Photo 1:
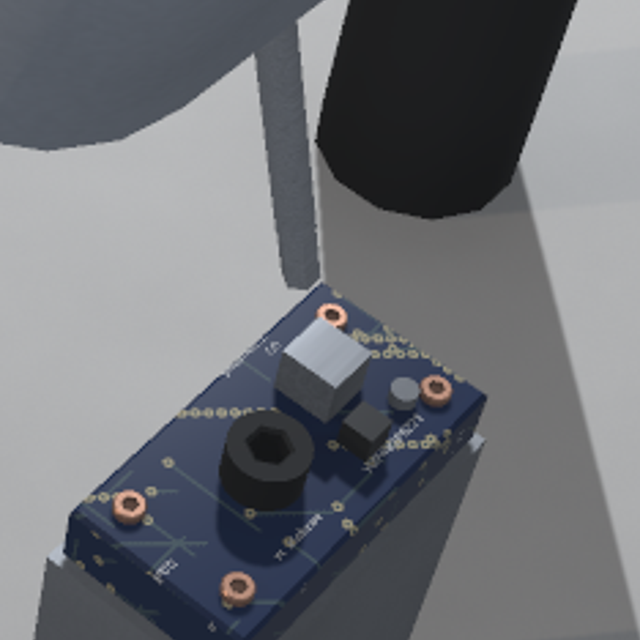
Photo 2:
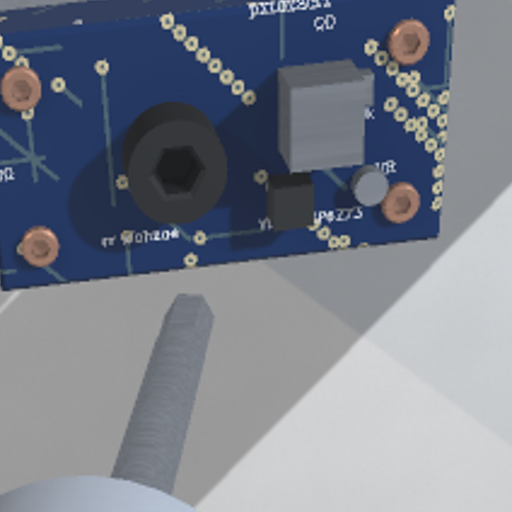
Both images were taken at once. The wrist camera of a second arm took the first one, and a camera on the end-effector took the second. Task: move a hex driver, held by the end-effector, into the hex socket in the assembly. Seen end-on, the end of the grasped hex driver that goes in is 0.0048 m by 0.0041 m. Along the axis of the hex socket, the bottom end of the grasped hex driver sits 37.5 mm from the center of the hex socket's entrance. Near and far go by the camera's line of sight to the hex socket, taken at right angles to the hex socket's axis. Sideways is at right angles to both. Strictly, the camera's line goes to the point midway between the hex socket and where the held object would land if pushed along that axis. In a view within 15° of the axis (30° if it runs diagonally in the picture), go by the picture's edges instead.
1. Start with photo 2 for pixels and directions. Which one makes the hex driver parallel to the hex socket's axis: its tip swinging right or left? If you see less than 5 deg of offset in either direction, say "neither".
Left

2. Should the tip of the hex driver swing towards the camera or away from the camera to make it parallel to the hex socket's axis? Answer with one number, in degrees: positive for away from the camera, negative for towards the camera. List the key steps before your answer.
Tip at (190, 315)
30 mm back along its center line: (154, 438)
If it were straight, that would be at (239, 473)
The difference has a component of 57.4 px towards the camera
At about 11.08 px/mm, that's 57.4 / 11.08 = 5.2 mm
Its rear end leans asin(5.2 / 30) = 10° that way, so its tip points away from the camera
So: -10

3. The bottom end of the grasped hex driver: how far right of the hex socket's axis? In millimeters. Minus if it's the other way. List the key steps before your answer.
Tip at (190, 315), hex socket at (177, 173)
Gap along the axis ≈ 37.5 mm
Pushed straight in, it lands at (146, 176)
Its miss has a component of 30.6 px left
Scale that way ≈ 8.82 px/mm
Offset = 30.6 / 8.82 = 3.5 mm
So: -3.5

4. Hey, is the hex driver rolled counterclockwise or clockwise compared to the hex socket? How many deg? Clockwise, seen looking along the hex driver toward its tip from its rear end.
5 deg clockwise
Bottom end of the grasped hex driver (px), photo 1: (301, 276)
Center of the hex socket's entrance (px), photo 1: (270, 445)
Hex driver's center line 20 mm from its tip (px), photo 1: (290, 174)
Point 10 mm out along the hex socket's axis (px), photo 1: (282, 399)
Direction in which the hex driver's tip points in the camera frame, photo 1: [0.14, 0.57, 0.81]
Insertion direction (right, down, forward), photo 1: [-0.10, 0.64, 0.76]
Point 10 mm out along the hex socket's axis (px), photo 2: (189, 205)
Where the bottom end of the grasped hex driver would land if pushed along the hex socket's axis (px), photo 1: (252, 461)

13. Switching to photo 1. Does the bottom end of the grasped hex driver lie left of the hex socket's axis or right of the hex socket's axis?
Left

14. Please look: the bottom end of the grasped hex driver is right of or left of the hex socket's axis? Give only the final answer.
Left

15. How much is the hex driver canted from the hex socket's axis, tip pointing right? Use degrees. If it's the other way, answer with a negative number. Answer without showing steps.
12
